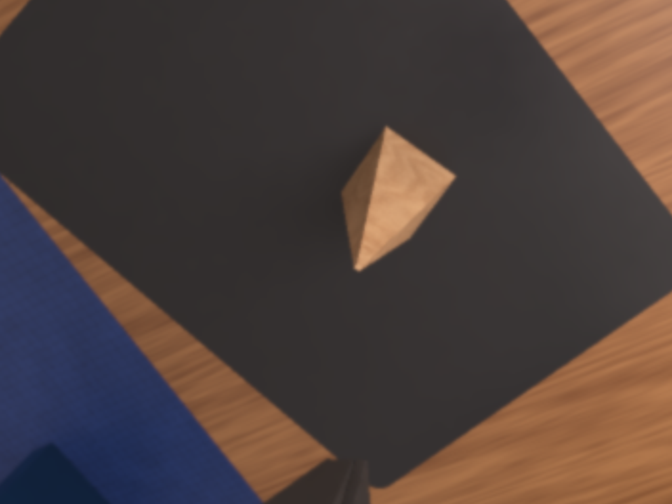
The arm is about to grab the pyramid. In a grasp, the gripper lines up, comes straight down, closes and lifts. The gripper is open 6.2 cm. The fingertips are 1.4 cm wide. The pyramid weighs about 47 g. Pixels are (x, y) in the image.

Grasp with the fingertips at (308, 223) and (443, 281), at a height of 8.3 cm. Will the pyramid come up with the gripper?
Yes.
